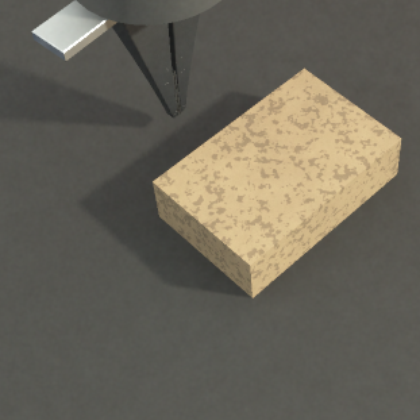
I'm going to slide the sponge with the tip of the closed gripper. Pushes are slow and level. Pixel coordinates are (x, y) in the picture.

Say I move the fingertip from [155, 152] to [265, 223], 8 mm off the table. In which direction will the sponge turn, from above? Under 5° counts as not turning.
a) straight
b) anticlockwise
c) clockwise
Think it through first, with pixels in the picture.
In the picture, it goes mostly right.
The center of mass is at [279, 177]. Projected to the push's height, it's at [279, 186].
The push's line passes below the center of mass.
Pushing right, below the center of mass, turns it counterclockwise.
Answer: b
